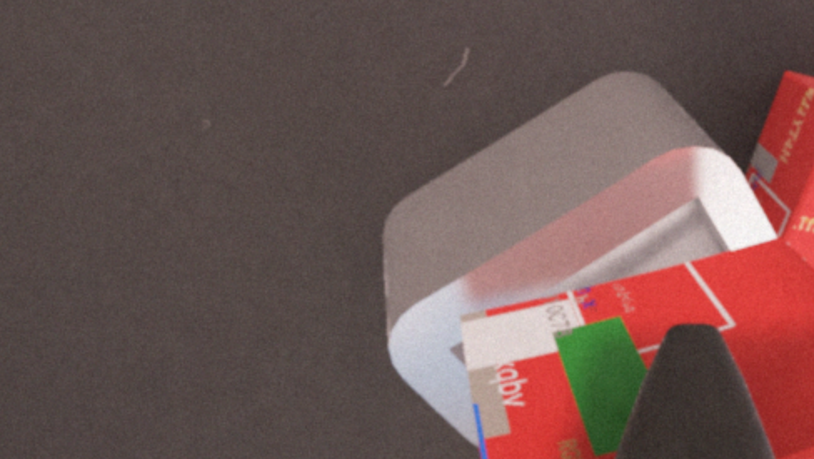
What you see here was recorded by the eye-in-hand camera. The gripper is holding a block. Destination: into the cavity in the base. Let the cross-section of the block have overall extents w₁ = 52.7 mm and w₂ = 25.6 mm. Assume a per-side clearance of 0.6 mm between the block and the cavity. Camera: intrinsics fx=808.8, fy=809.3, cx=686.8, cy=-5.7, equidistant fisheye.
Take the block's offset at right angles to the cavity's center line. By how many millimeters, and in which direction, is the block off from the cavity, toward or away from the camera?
8.6 mm toward the camera
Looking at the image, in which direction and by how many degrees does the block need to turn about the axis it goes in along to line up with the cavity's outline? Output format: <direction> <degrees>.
counterclockwise 22
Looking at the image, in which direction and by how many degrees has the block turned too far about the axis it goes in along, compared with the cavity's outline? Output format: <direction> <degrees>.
clockwise 22
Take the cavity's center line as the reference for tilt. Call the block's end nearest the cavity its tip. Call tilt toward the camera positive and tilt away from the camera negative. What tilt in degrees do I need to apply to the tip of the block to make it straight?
+7°
